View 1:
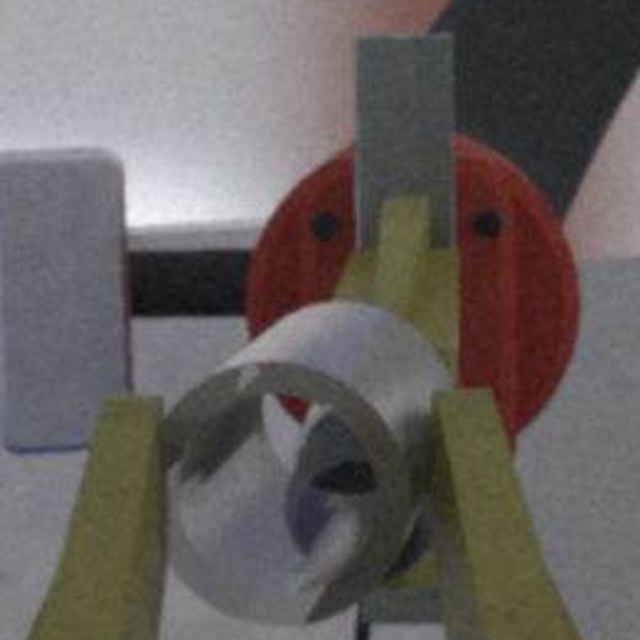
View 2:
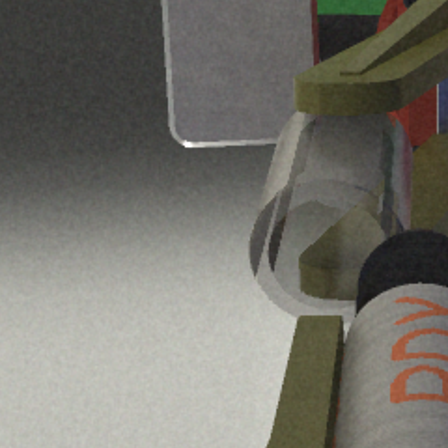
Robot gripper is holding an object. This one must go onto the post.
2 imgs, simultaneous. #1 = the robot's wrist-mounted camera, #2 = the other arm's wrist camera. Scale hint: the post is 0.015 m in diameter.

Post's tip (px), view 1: (358, 522)
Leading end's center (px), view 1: (345, 411)
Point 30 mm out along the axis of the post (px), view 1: (340, 609)
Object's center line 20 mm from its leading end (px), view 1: (305, 458)
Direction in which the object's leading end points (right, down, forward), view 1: [0.19, -0.09, 0.98]
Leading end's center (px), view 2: (328, 254)
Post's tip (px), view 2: (419, 273)
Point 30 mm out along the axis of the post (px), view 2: (418, 202)
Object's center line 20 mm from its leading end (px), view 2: (338, 193)
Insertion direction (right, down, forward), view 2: [0.00, 0.23, -0.97]
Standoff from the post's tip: 5.3 mm
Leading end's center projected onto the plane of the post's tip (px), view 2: (326, 268)
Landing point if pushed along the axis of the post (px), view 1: (348, 401)

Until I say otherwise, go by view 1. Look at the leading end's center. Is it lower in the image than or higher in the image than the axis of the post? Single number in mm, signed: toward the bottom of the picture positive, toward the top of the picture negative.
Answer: -11.4

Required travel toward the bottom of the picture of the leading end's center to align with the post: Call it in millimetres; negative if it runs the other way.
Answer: 11.4

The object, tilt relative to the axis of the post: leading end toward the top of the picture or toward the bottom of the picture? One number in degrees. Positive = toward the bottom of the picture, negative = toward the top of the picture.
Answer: -1

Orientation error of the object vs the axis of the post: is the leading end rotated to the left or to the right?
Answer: Right
